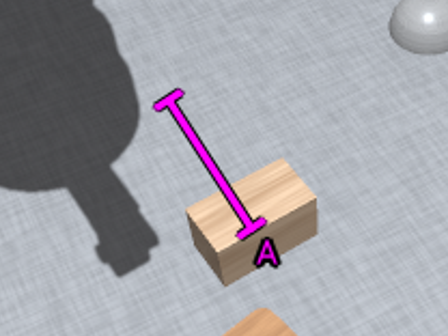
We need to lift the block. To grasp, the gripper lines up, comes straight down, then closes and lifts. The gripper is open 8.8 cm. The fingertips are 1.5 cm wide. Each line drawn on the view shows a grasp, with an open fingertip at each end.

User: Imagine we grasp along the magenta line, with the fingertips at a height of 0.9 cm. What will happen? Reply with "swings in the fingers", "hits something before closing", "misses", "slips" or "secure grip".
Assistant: hits something before closing
